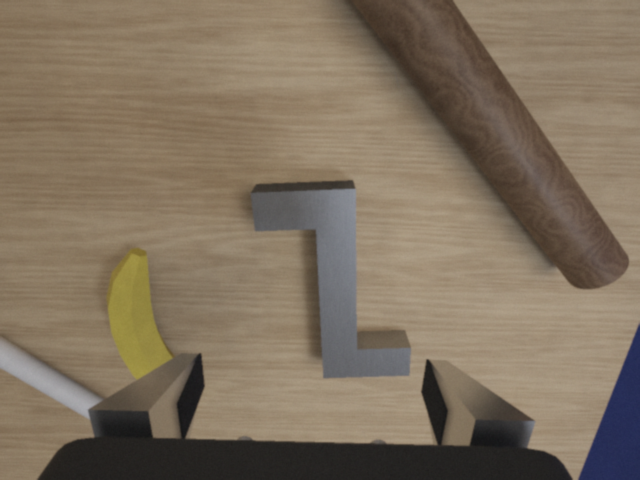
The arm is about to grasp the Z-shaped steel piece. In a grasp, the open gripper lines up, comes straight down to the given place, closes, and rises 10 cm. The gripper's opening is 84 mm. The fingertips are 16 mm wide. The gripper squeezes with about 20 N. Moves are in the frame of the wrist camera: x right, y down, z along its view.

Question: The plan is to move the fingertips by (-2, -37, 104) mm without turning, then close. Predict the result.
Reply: It's held firmly, and lifts cleanly.
